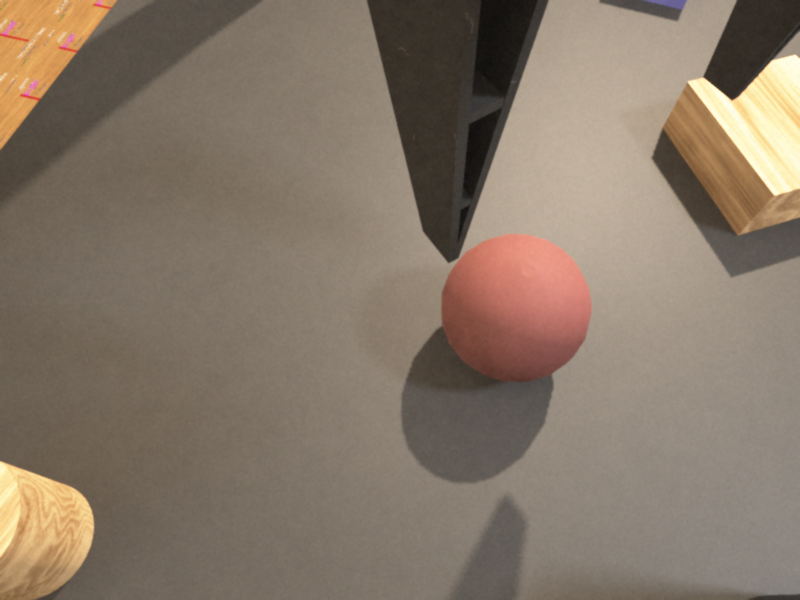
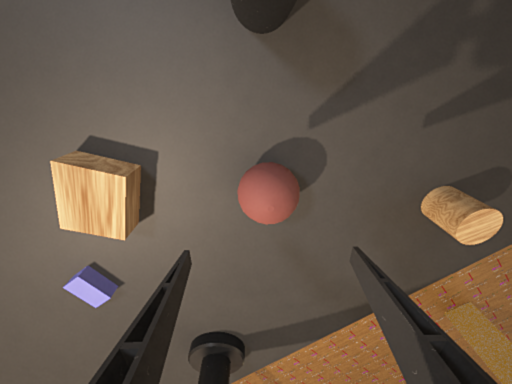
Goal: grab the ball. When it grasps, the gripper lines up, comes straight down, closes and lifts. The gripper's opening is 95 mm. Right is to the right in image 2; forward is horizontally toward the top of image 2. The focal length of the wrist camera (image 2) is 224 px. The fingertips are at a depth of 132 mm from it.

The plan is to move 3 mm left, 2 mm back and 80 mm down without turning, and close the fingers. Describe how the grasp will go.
It's held firmly, and lifts cleanly.

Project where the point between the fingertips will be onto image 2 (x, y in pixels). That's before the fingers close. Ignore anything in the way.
(261, 196)

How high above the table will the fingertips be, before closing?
36 mm

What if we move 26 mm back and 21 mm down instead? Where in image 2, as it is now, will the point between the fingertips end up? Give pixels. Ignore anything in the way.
(267, 262)

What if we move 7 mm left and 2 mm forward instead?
(260, 253)

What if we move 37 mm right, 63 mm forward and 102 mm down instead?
(305, 118)

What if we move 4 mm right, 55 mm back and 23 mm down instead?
(272, 288)
